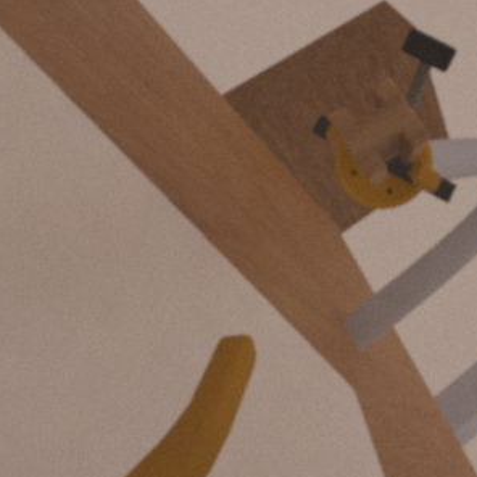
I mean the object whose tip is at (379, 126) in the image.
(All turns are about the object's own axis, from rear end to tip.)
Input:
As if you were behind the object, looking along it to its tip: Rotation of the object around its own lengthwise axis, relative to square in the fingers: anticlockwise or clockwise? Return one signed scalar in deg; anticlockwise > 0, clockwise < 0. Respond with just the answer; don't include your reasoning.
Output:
+28.1

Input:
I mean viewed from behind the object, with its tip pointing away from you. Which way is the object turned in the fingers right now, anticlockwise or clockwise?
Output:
Anticlockwise
